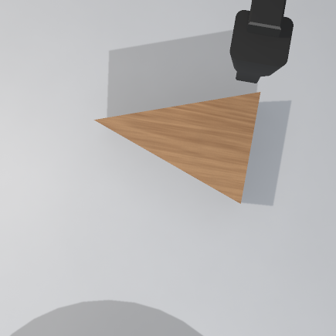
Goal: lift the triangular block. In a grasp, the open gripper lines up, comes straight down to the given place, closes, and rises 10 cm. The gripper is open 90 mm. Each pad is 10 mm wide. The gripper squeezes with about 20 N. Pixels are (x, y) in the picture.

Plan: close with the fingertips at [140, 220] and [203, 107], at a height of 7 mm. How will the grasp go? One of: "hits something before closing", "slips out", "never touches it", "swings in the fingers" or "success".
hits something before closing
